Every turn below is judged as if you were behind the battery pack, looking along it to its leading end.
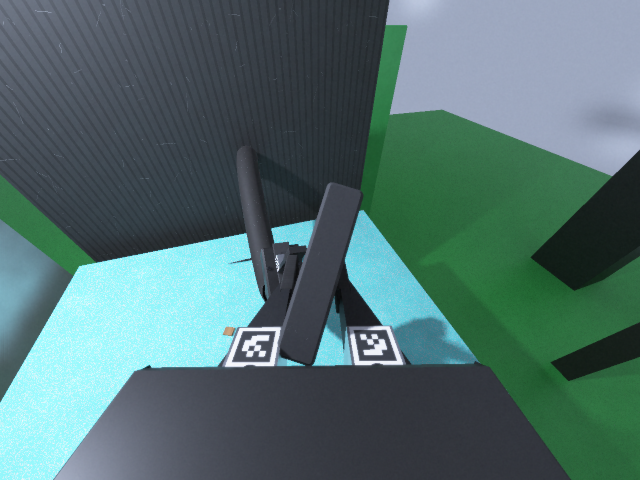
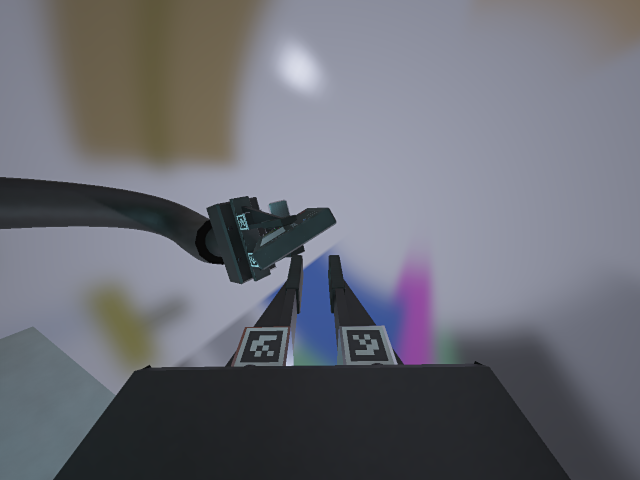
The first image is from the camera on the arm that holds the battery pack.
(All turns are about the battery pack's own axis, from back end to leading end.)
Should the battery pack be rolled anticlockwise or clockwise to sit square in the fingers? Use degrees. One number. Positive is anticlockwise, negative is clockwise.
18
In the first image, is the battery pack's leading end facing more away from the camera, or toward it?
Away
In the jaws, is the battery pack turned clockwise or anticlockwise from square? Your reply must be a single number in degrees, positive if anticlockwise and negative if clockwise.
-18
